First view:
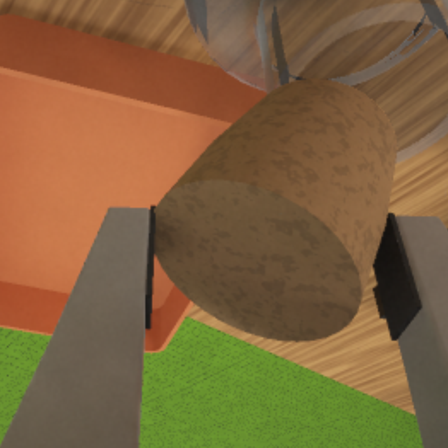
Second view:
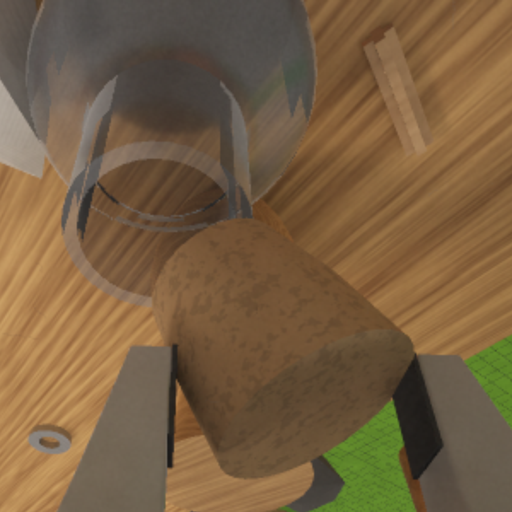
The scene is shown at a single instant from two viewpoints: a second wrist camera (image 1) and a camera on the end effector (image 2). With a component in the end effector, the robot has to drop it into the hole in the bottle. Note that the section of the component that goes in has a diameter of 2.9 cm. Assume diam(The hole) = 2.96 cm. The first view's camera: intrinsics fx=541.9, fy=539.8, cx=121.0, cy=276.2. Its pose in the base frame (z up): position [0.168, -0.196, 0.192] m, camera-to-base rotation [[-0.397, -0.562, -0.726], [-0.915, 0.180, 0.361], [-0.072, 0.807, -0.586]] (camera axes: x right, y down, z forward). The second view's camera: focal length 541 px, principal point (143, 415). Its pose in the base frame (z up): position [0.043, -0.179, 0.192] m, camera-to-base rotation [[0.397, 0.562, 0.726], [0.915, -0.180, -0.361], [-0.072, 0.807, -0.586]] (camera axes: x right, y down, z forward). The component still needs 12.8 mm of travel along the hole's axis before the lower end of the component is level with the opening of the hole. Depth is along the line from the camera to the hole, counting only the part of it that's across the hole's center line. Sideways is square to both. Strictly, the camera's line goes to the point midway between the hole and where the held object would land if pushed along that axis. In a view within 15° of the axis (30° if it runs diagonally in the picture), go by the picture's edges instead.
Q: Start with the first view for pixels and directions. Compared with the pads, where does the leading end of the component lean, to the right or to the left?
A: right
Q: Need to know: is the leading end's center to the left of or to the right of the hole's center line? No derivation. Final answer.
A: left
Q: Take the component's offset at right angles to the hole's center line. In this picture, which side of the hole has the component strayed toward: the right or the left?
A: It has strayed toward the left.
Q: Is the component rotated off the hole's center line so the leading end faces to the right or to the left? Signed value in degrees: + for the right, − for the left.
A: 23
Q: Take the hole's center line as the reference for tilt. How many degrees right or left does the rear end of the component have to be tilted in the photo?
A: 23° right.
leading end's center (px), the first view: (317, 146)
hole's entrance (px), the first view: (371, 100)
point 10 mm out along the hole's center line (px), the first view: (382, 136)
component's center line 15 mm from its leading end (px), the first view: (284, 202)
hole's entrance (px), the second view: (156, 236)
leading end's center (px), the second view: (217, 283)
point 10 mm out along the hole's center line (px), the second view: (153, 271)
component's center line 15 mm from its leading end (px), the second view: (262, 342)
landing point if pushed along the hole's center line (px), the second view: (216, 237)
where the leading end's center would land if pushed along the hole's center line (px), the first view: (307, 99)
